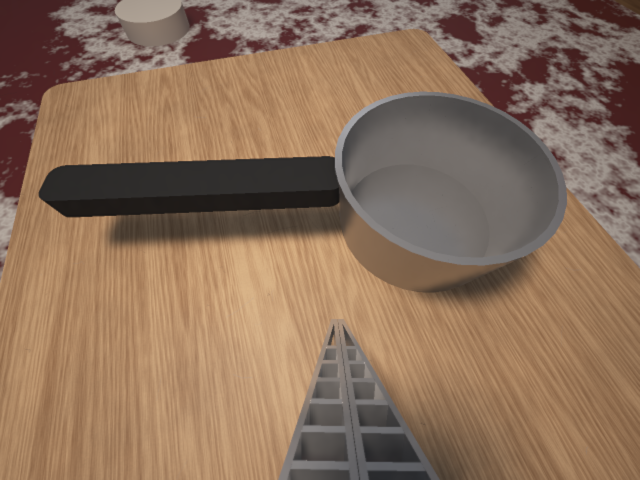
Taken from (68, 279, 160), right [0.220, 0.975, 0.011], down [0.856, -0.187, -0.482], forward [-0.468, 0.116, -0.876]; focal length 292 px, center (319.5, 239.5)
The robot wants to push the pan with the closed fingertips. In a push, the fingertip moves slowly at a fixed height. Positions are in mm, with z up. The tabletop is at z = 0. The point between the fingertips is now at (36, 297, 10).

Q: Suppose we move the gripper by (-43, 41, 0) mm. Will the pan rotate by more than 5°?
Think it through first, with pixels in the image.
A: The push goes from (337, 322) to (386, 236).
In the image, it goes mostly up.
The center of mass is at (404, 201). Projected to the push's height, it's at (399, 213).
The push's line passes through the center of mass.
Pushing up, through the center of mass, slides it with almost no turn.
Answer: No
